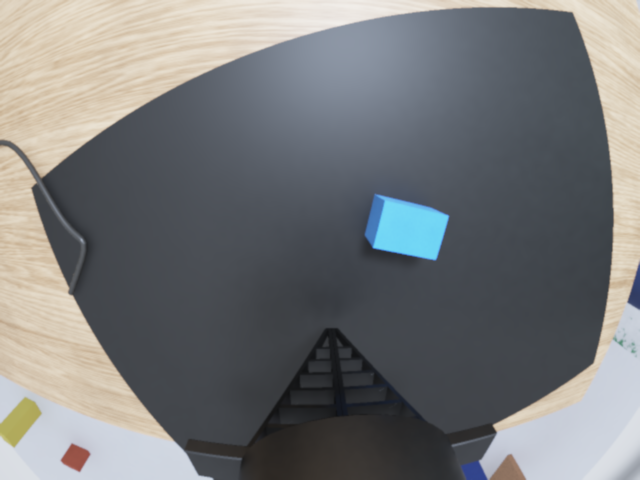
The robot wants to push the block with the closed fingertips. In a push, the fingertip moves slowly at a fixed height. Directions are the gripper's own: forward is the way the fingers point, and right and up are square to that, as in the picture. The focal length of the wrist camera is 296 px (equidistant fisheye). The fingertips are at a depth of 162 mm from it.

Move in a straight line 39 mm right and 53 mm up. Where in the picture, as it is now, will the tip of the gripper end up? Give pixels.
[407, 239]

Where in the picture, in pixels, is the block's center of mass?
[404, 226]

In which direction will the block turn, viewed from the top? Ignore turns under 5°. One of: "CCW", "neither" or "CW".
CCW
